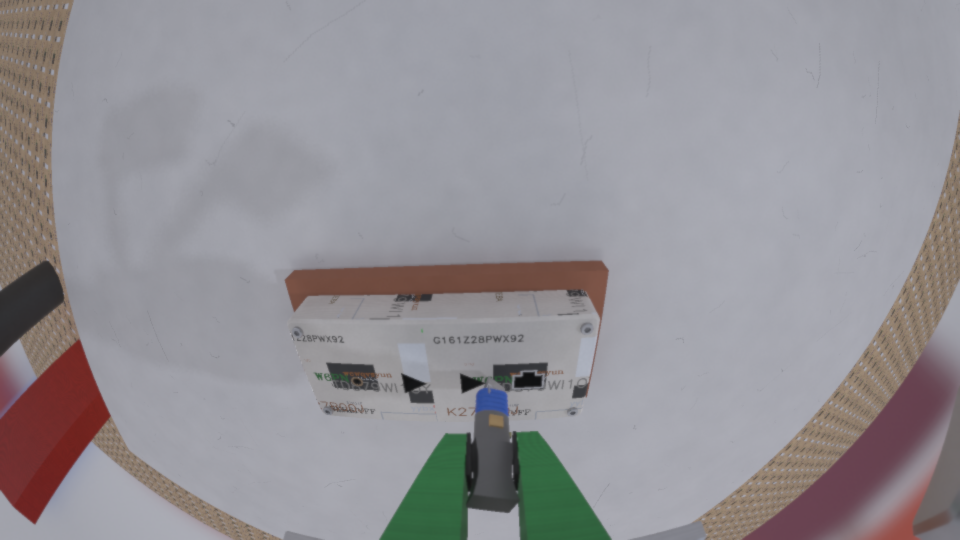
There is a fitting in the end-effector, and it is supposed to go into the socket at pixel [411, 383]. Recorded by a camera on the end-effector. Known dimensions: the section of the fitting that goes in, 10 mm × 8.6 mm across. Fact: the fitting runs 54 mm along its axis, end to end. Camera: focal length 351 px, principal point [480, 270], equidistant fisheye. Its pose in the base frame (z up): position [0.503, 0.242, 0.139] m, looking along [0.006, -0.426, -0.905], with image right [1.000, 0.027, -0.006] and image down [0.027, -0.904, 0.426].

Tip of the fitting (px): [491, 385]
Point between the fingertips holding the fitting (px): [491, 442]
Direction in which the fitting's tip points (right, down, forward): [0.02, -0.44, 0.90]
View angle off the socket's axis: 45 degrees
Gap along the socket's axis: 3.0 mm
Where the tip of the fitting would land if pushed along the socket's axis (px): [491, 380]
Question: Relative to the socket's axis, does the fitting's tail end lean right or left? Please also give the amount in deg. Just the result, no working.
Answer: 1 degree left
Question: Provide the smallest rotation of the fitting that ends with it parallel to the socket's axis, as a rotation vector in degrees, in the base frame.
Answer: [-1, 1, 0]
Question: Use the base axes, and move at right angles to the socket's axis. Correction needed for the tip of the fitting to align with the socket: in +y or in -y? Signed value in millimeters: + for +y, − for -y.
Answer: -3.8
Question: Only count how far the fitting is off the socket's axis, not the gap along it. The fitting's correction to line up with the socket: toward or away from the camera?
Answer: Away
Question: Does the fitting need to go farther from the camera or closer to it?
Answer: Farther from the camera, by 7.0 mm.
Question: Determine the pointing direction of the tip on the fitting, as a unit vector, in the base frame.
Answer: [0.02, 0.01, -1.00]
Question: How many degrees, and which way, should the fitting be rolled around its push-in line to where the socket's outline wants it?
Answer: 18° counterclockwise.
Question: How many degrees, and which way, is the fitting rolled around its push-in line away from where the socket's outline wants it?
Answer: 18° clockwise.
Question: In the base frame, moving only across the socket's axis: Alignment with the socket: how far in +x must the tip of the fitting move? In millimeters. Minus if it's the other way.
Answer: -33.8
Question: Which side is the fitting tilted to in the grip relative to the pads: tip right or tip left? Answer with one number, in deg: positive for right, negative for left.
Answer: 1
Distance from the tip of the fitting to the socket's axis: 34.0 mm
